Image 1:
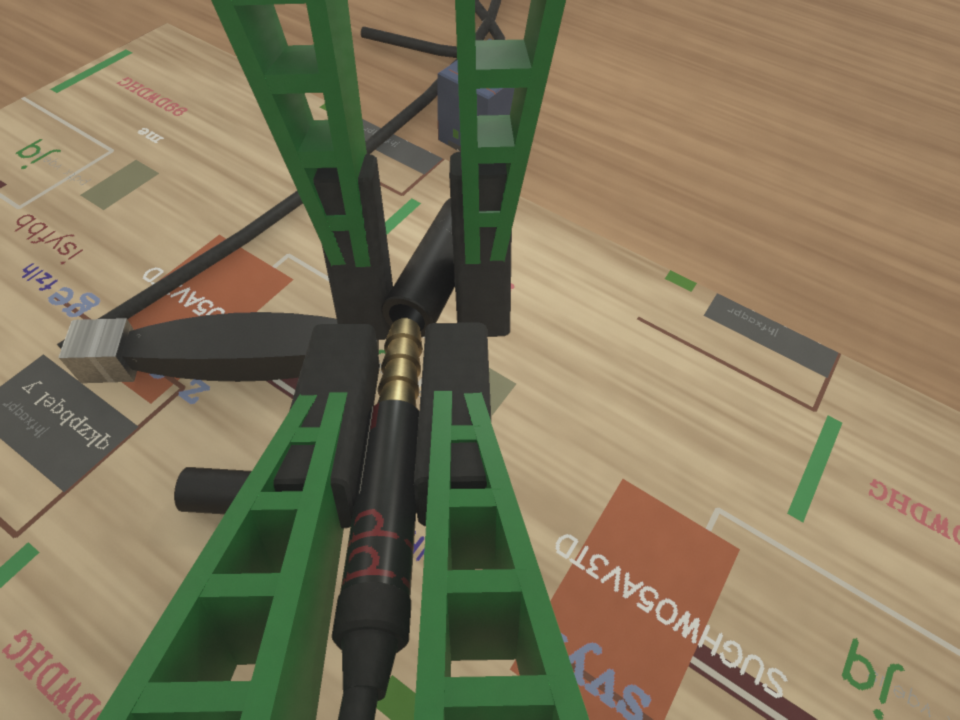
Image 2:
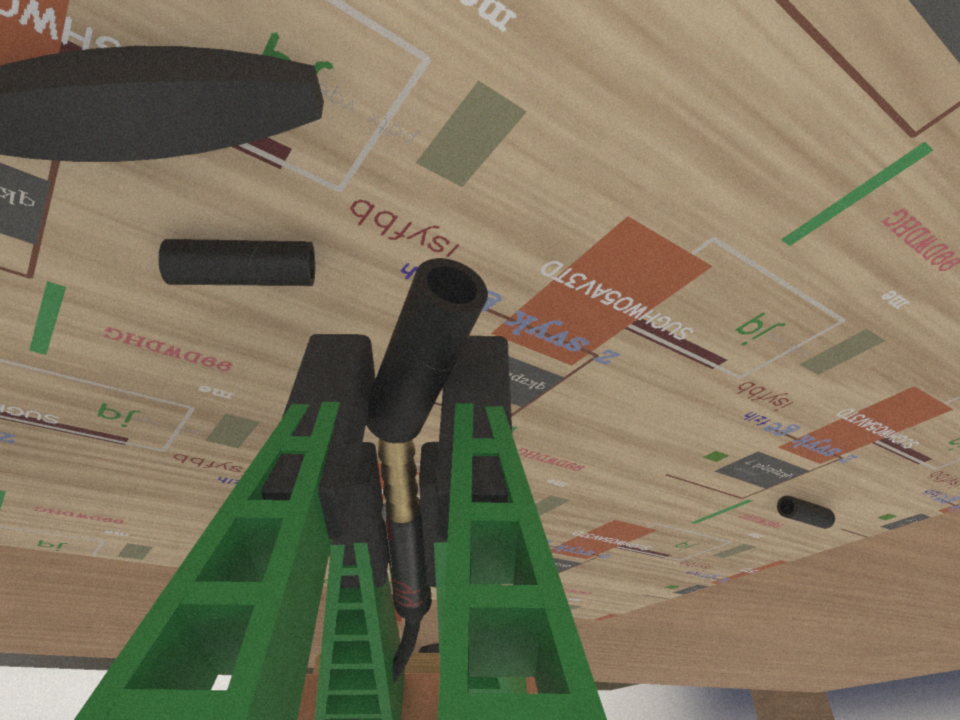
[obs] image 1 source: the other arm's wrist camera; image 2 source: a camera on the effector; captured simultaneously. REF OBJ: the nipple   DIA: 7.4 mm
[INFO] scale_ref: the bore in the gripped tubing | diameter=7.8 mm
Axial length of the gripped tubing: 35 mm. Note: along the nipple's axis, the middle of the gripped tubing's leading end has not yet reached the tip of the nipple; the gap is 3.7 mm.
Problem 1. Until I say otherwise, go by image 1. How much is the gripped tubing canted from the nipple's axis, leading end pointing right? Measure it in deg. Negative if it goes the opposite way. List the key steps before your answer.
Leading end at [406, 318]
20 mm back along its center line: [441, 257]
If it were straight, that would be at [412, 265]
The difference has a component of 27.3 px right
At about 4.52 px/mm, that's 27.3 / 4.52 = 6.0 mm
Its tail end leans asin(6.0 / 20) = 17° that way, so its leading end points left
Answer: -17
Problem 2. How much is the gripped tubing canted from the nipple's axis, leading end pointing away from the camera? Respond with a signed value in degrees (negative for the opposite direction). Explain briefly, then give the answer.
Leading end at [406, 318]
20 mm back along its center line: [441, 257]
If it were straight, that would be at [412, 265]
The difference has a component of 14.8 px toward the camera
At about 3.85 px/mm, that's 14.8 / 3.85 = 3.8 mm
Its tail end leans asin(3.8 / 20) = 11° that way, so its leading end points away from the camera
Answer: 11
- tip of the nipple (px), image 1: [405, 330]
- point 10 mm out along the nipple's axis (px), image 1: [408, 300]
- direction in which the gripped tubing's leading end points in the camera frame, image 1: [-0.31, 0.72, -0.62]
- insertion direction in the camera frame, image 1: [0.02, 0.65, -0.76]
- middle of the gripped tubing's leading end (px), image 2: [393, 418]
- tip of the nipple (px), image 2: [394, 432]
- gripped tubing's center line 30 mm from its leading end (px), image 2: [441, 309]
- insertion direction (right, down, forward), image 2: [-0.01, 0.77, 0.64]
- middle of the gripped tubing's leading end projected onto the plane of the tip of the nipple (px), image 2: [394, 432]
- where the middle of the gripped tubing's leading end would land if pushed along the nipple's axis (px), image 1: [405, 329]
